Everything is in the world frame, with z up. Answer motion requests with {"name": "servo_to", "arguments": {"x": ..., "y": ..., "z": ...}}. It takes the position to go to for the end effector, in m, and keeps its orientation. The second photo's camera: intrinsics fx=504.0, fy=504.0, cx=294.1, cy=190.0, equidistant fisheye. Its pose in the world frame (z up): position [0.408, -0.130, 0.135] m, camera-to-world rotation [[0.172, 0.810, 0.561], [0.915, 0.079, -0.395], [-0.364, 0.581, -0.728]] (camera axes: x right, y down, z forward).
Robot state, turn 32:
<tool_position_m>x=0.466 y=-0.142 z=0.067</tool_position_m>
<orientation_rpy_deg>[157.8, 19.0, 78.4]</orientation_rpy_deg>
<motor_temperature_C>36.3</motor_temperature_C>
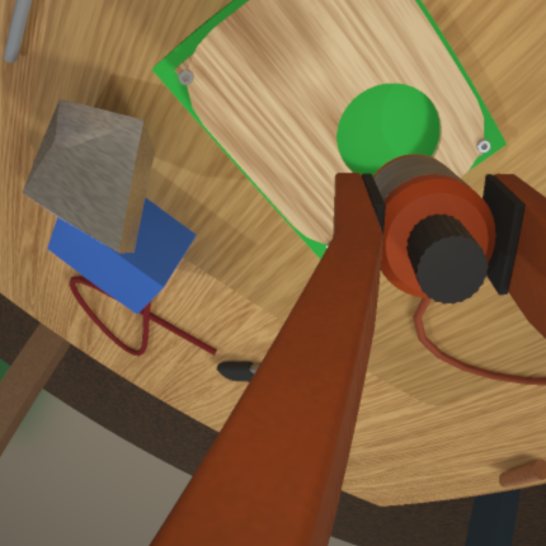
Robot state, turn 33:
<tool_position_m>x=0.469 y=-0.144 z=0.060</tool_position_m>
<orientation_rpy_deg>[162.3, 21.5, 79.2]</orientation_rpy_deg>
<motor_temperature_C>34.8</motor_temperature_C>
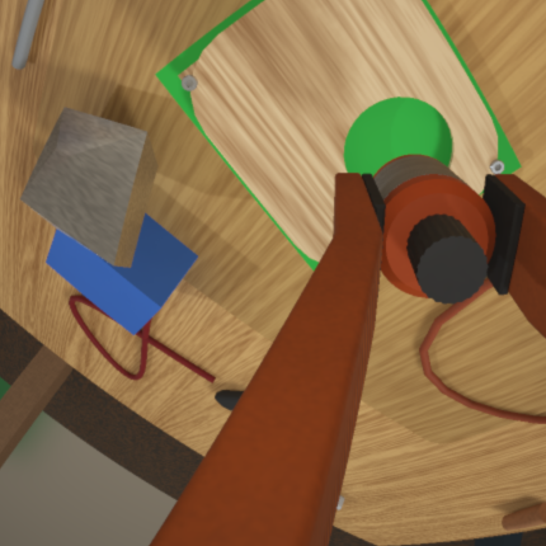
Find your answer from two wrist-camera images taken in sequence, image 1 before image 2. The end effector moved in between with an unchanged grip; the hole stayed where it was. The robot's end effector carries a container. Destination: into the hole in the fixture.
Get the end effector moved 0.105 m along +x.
{"name": "servo_to", "arguments": {"x": 0.574, "y": -0.144, "z": 0.060}}

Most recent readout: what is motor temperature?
34.8 C

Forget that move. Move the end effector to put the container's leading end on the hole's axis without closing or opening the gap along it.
{"name": "servo_to", "arguments": {"x": 0.467, "y": -0.142, "z": 0.058}}
